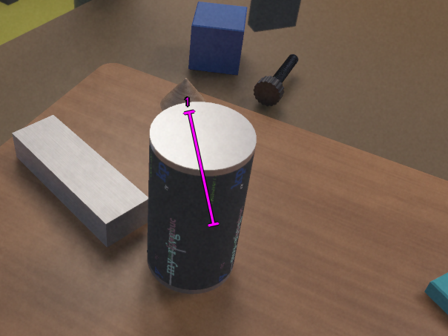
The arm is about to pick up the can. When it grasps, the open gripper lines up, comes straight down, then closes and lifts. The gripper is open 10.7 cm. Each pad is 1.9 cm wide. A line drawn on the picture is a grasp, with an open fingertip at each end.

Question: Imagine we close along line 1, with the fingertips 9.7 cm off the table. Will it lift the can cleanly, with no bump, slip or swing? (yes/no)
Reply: yes
